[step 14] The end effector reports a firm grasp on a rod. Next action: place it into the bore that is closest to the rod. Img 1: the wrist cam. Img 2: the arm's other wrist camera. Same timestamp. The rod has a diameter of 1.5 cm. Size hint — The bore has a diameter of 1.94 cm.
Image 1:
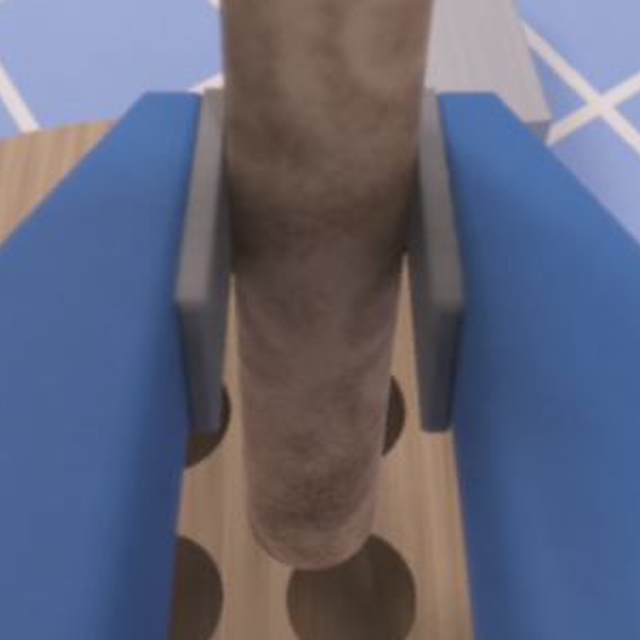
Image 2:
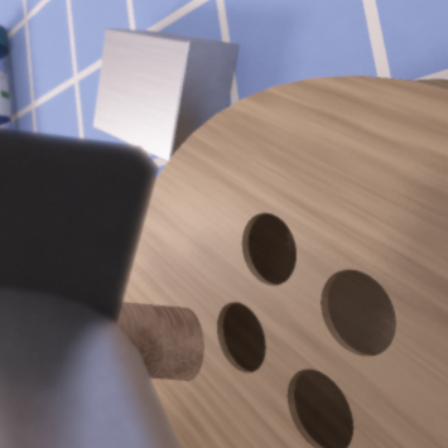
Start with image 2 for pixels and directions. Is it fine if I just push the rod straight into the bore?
No. Swing the rod's tail end 9.0° toward the bottom of the picture and 6.4° nearer to the camera, pivoting on its tip. Move the rod 3.2 mm toward the top of the picture and 3.2 mm nearer to the camera. Then push it straight in.
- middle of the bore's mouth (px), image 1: (351,597)
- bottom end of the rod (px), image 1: (310,505)
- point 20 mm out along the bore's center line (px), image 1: (350,562)
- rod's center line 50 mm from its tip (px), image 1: (319,218)
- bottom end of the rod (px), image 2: (185,343)
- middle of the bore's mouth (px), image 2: (356,312)
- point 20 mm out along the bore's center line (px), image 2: (285,318)
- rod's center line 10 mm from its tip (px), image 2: (140,339)
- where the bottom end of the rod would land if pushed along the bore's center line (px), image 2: (348,327)
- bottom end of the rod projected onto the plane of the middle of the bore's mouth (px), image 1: (320,594)
